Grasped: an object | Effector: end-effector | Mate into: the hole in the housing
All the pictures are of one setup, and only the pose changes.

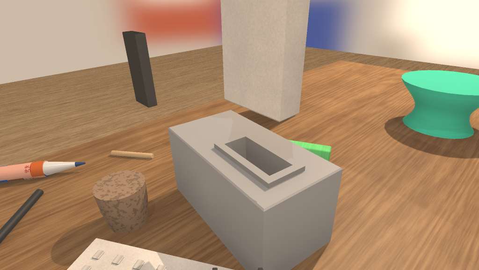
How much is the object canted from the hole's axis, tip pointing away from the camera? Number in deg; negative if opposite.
+1
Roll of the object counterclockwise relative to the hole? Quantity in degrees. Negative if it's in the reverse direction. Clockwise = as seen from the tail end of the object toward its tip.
+6
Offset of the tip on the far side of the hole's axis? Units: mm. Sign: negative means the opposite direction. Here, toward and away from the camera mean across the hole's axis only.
-2.0
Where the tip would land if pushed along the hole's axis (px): (259, 155)

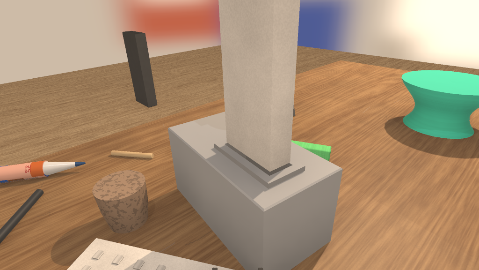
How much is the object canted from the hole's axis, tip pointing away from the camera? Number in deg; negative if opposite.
0
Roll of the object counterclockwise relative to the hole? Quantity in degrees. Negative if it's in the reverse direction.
0
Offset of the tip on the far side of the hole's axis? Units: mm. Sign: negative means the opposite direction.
0.0
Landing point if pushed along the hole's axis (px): (256, 153)

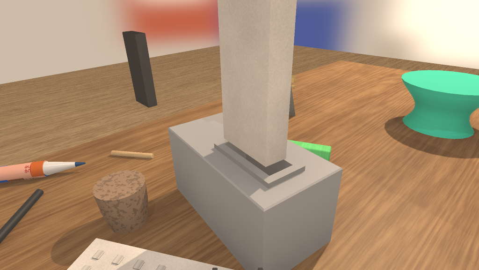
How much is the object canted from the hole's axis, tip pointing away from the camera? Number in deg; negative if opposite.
0
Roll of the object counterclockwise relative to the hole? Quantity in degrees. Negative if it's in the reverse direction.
0
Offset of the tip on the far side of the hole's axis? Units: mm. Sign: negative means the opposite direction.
+1.8
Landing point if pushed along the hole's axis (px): (252, 152)

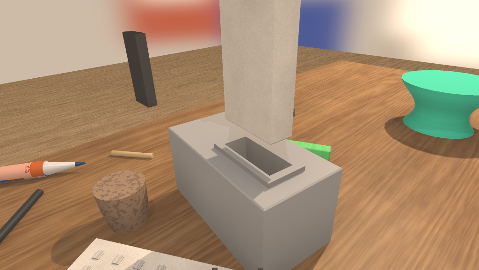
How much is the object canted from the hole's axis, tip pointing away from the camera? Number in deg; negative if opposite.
0
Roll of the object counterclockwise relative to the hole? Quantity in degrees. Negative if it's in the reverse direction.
0
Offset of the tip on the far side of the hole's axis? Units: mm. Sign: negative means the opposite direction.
0.0
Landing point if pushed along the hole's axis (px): (256, 153)

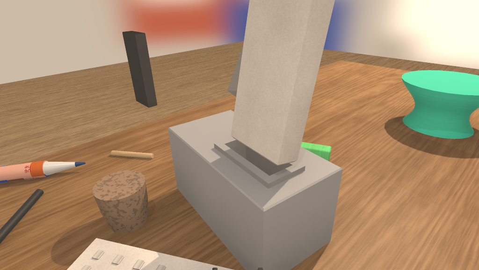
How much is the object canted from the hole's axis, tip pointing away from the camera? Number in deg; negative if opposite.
-7
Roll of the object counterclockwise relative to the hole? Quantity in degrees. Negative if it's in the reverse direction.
+1
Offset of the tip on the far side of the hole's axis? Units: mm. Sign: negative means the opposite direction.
-3.6
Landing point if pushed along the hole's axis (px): (261, 157)

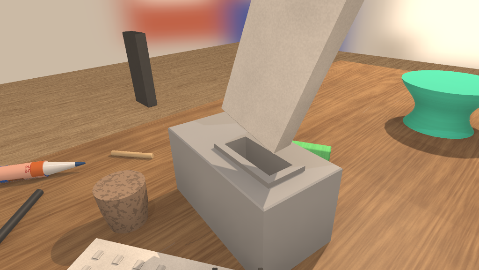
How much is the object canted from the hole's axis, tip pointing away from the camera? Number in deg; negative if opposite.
+11
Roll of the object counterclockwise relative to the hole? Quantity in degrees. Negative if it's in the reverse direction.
+10
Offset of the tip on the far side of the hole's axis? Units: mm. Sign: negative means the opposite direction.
-1.9
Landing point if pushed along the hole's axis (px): (254, 155)

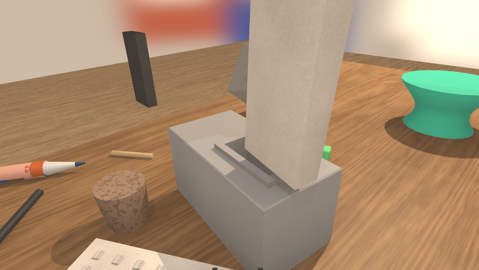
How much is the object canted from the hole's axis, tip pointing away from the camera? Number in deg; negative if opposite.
+3
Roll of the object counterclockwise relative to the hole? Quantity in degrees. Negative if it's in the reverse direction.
-2
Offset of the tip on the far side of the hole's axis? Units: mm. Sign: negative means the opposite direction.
-15.2
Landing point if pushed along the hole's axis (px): (277, 170)

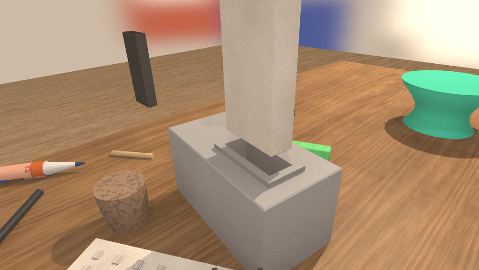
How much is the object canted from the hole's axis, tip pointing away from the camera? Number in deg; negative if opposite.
0
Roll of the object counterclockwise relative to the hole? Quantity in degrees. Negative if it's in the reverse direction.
0
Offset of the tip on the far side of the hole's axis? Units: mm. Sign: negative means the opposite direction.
-0.1
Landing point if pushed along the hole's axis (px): (256, 153)
